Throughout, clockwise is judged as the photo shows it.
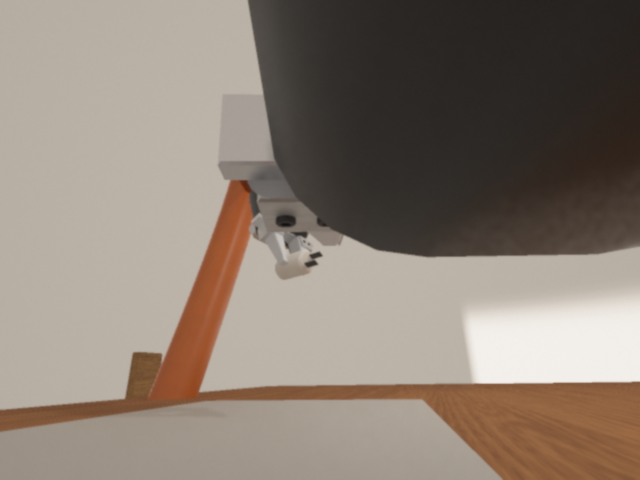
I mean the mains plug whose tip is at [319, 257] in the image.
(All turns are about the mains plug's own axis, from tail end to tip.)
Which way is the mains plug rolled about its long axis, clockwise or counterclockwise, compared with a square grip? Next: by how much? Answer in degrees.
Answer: clockwise, 26°

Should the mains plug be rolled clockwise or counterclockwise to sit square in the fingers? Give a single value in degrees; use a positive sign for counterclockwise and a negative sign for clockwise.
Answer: 26
